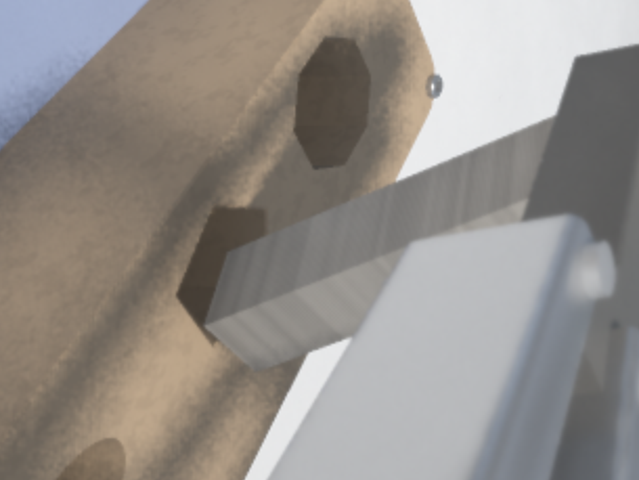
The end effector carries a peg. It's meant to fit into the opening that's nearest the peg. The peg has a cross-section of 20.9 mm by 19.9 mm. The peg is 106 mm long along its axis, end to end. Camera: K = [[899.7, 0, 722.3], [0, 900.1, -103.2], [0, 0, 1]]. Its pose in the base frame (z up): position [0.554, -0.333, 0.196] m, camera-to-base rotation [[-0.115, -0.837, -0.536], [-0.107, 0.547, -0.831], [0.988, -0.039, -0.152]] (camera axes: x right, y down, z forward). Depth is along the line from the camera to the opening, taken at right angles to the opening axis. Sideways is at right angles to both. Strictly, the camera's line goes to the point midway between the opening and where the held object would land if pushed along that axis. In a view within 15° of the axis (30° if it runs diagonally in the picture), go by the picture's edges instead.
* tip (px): [257, 305]
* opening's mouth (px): [230, 267]
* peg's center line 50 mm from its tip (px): [481, 217]
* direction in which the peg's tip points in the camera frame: [-0.87, 0.41, 0.26]
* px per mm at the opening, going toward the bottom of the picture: 6.1
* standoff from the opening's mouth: 7 mm
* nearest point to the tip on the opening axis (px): [266, 268]
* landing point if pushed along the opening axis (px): [220, 303]
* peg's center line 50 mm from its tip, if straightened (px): [523, 313]
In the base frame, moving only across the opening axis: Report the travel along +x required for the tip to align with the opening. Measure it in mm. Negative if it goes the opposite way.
3
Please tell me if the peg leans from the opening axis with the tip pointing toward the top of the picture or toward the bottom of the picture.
down
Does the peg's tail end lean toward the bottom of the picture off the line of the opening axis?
no
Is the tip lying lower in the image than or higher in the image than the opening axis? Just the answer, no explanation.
lower
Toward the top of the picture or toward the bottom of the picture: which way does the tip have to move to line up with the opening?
up
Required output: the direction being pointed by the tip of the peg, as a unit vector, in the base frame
[-0.38, 0.10, -0.92]
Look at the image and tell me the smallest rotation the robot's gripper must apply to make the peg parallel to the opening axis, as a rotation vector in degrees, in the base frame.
[-6, -23, 0]
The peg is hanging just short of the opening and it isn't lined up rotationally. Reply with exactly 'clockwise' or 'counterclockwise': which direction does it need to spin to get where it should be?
counterclockwise
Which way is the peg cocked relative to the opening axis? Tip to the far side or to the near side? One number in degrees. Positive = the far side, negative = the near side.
16.3
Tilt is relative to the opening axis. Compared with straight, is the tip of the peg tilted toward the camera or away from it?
The tip is tilted 16.3° away from the camera.
